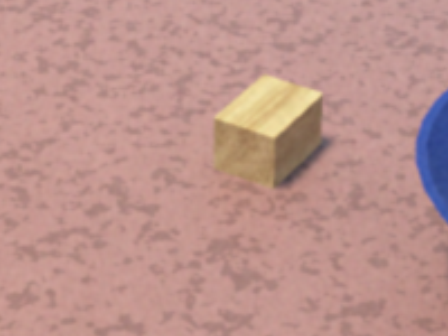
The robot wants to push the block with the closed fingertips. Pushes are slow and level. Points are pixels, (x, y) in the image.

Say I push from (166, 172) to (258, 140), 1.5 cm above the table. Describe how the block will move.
It slides, and turns counterclockwise by about 20° (seen from above).
